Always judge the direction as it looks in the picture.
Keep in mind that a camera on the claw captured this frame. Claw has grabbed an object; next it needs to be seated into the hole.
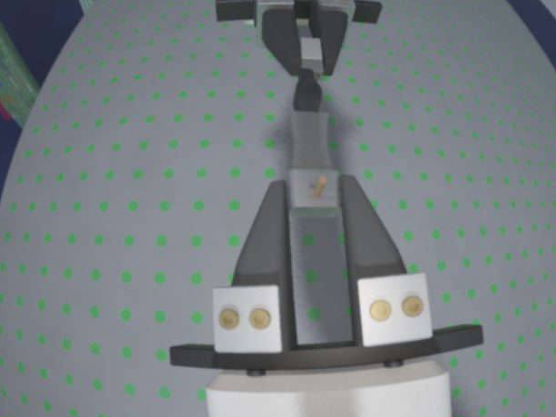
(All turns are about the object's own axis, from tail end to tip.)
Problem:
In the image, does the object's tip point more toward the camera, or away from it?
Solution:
Away
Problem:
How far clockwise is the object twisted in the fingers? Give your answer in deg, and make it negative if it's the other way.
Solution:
+13
